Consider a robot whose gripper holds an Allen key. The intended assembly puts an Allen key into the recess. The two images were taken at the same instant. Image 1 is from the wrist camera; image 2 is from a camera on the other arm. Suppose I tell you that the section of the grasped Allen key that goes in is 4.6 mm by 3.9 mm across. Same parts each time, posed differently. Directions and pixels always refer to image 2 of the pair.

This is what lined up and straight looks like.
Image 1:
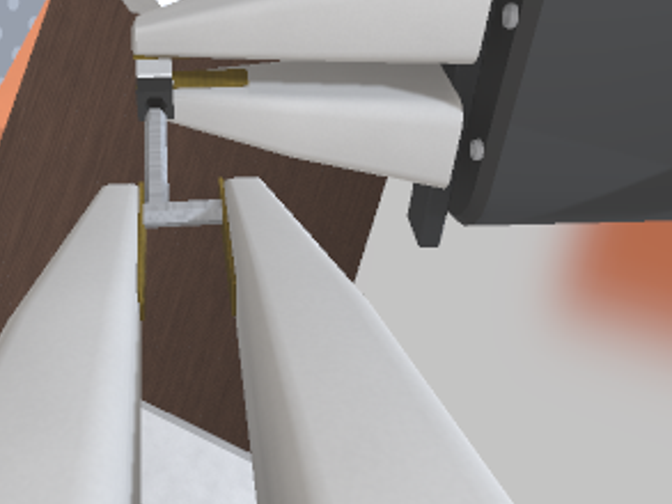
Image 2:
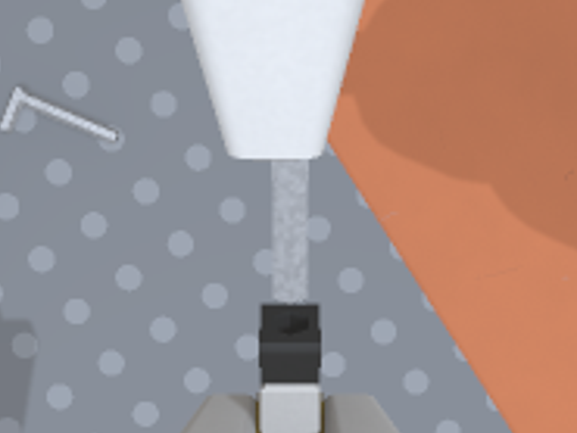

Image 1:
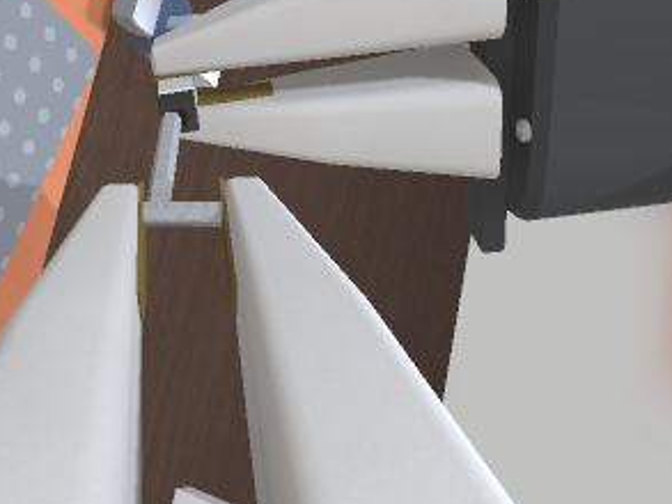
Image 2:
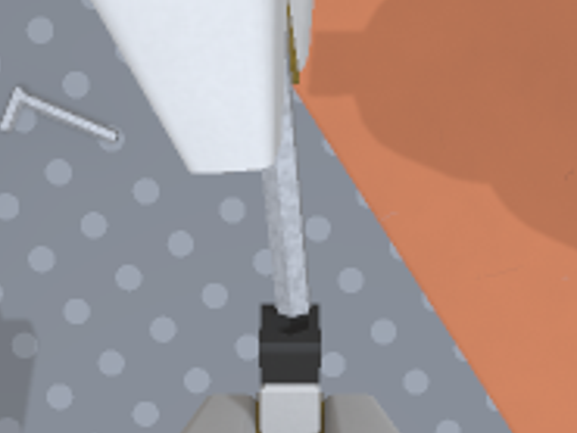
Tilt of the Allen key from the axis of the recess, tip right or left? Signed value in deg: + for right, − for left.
5
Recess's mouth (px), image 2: (290, 322)
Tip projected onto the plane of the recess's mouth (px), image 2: (294, 315)

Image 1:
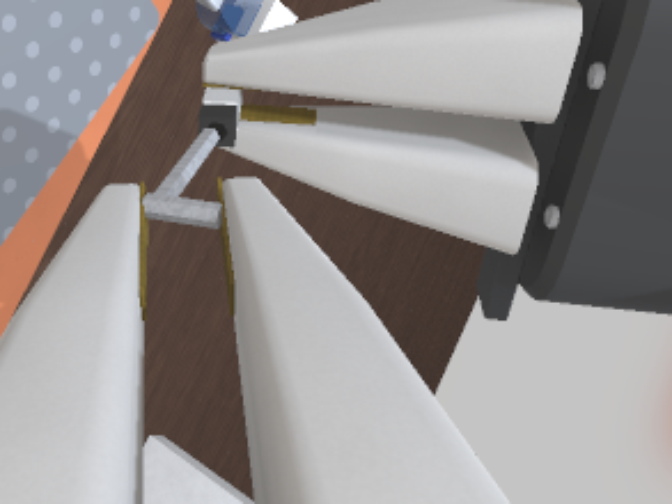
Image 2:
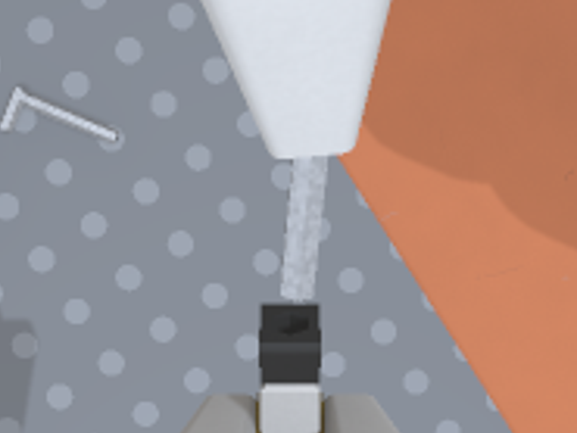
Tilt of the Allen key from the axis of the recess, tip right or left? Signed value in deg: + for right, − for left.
-5
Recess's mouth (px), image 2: (290, 322)
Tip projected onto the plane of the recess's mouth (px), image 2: (295, 317)
